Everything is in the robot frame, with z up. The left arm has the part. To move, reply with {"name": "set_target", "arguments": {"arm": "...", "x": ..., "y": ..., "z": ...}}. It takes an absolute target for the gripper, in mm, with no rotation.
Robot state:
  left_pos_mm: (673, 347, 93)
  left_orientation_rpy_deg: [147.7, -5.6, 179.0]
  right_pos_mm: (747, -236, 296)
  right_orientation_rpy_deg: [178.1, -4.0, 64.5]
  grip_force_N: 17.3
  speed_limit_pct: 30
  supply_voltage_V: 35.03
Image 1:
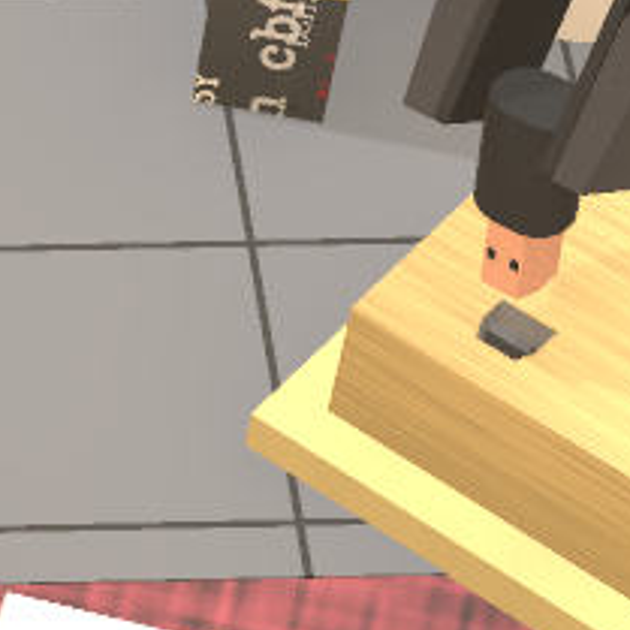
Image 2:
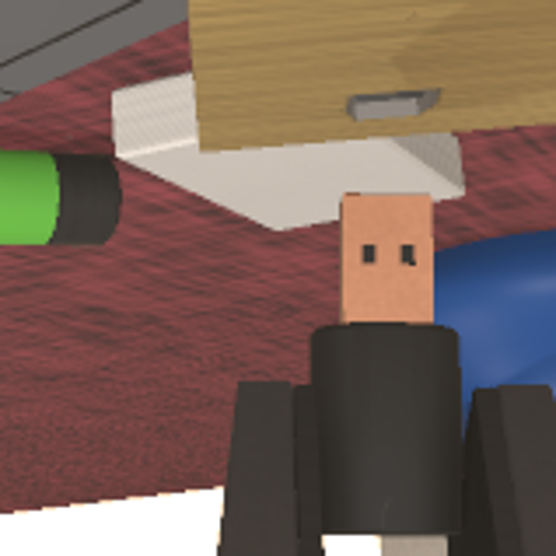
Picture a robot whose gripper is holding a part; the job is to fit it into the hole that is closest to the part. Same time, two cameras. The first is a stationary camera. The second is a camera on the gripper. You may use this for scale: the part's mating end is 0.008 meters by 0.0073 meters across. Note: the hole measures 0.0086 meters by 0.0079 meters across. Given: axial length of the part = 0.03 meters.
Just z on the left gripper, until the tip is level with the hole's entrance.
{"name": "set_target", "arguments": {"arm": "left", "x": 673, "y": 347, "z": 84}}
